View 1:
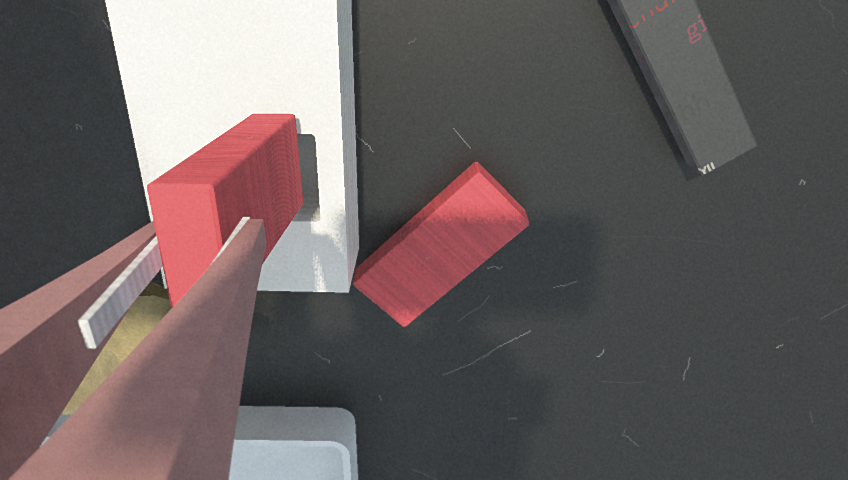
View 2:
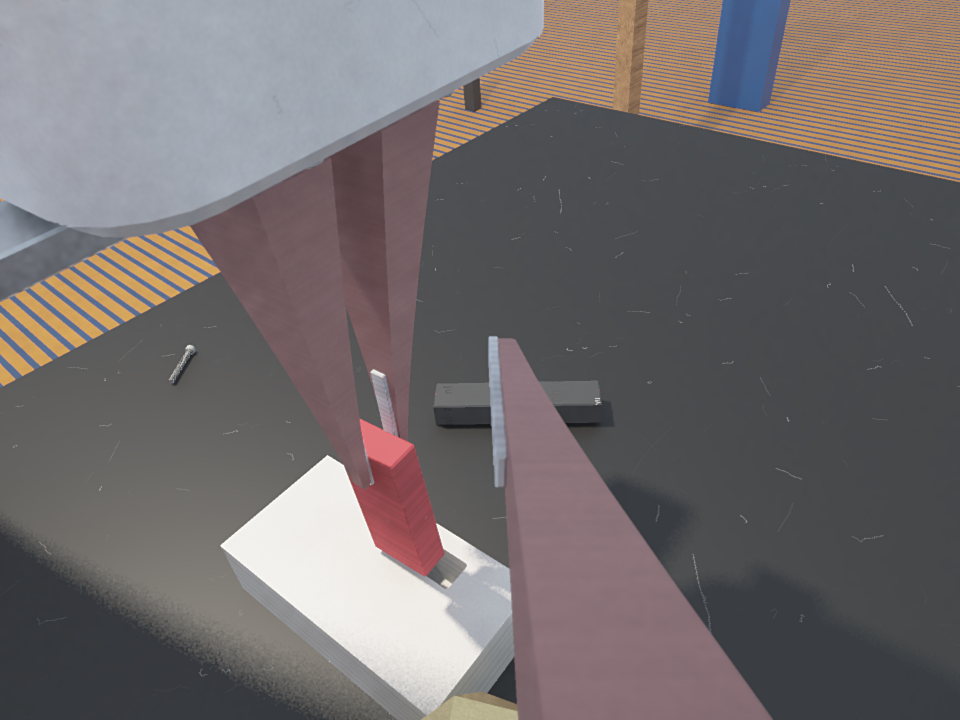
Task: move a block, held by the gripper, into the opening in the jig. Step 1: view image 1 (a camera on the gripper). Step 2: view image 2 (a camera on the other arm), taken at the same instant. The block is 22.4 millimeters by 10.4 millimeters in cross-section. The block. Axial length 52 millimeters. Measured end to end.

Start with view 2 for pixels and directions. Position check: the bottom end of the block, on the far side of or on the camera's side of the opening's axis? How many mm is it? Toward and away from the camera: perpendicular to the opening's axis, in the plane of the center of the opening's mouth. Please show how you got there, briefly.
View 2: leading end at (409, 550), opening at (430, 559)
View 1: leading end at (278, 160), opening at (295, 179)
Let g be the gap along the axis, d the offset away from view 2's camera, and s the offset to the right in view 2
s ≈ -6.0 mm
In view 2 it looks 4.2 mm out along the axis: 0.57 g + 0.82 d + 0.02 s = 4.2
In view 1 it looks -2.0 mm out along the axis: 0.41 g - 0.9 d + 0.12 s = -2.0
Solving: g = 3.3 mm, d = 2.9 mm
Final answer: 2.9 mm to the far side
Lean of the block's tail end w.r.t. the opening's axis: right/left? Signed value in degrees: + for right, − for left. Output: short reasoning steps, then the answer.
Leading end at (409, 550)
50 mm back along its center line: (374, 446)
If it were straight, that would be at (385, 445)
The difference has a component of 11.1 px left
At about 3.62 px/mm, that's 11.1 / 3.62 = 3.1 mm
Its tail end leans asin(3.1 / 50) = 4° that way, so its leading end points right
Final answer: -4
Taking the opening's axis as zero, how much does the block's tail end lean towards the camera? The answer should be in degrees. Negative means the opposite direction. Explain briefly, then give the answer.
If it were straight, the block would be seen about 36° from end-on
It's seen about 37° from end-on
Its tail end leans 37 - 36 = 1° away from the camera, so its leading end points towards the camera
Final answer: -1
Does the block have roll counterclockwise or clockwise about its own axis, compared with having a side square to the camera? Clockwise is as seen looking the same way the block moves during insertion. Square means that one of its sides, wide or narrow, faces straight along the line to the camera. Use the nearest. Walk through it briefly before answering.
Across its leading end, its midline runs from (400, 560) to (418, 540)
Square to the camera, that would run from (396, 555) to (423, 545)
So it's rolled about 34° counterclockwise
Final answer: Counterclockwise
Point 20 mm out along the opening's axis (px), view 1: (277, 211)
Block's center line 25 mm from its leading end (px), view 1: (244, 195)
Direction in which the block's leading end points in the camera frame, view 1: [0.04, -0.41, 0.91]
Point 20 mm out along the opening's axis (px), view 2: (423, 521)
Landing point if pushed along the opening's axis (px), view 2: (411, 556)
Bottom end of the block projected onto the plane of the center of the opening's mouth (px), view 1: (281, 155)
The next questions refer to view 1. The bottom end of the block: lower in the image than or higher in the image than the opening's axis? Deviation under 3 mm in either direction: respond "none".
Higher
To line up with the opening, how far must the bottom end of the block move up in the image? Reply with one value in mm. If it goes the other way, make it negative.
-6.1
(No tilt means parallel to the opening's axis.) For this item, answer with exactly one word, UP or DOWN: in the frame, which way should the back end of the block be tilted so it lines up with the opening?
DOWN
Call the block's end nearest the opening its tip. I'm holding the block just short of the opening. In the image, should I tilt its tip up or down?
Up
